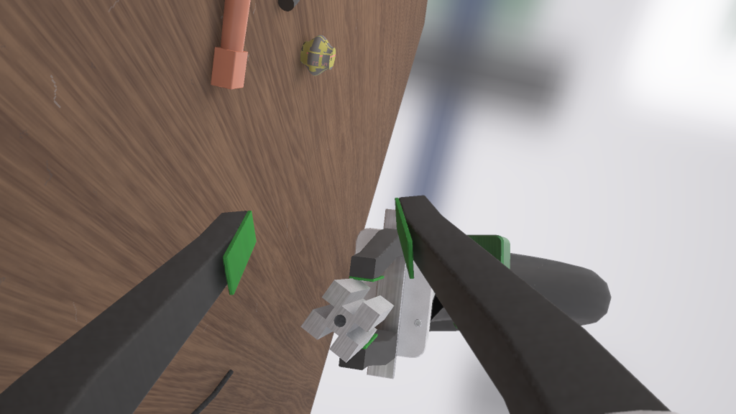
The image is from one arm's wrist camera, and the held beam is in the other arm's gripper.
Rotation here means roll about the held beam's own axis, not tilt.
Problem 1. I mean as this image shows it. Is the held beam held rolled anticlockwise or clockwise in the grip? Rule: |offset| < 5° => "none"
Clockwise
